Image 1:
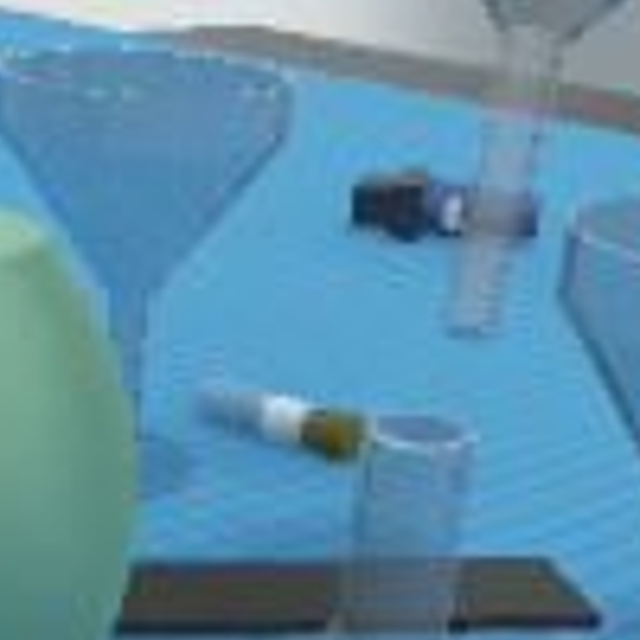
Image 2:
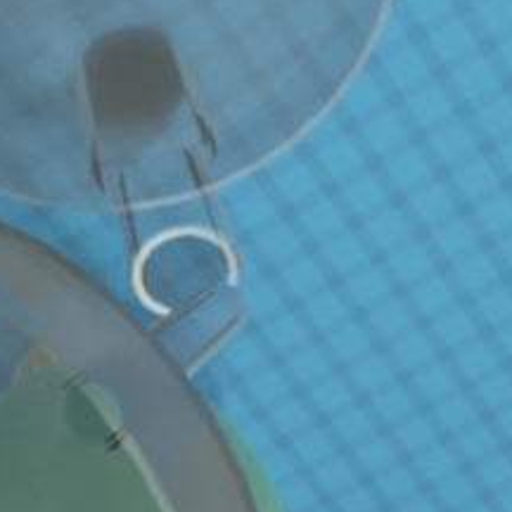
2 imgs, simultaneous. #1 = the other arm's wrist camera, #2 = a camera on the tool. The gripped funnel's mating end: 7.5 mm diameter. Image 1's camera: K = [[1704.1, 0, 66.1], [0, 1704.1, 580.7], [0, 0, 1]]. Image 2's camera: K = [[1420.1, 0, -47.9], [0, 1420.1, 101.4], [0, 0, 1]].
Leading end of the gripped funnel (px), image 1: (466, 333)
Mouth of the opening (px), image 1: (419, 428)
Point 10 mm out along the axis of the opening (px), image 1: (431, 348)
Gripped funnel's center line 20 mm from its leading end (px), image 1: (503, 172)
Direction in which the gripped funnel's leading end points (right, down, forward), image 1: [-0.24, 0.96, -0.10]
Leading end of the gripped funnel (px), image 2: (222, 307)
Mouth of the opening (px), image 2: (185, 273)
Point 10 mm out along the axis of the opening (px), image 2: (197, 318)
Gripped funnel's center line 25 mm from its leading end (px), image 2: (140, 374)
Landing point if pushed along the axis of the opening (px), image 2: (204, 250)
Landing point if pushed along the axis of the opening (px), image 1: (450, 435)
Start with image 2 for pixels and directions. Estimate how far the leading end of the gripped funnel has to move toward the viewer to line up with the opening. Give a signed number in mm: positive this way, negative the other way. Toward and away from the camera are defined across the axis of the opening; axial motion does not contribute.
-2.4
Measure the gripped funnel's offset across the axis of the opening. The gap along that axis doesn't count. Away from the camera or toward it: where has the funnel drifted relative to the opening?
Toward it
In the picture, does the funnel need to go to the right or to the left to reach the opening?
It needs to go to the left.
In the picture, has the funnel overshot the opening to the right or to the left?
It has overshot to the right.
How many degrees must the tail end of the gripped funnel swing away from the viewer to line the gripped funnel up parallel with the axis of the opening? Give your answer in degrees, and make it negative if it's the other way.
24.0
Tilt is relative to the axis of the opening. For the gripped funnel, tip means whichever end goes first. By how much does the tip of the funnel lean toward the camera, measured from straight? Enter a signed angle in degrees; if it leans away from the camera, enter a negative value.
-24.0°
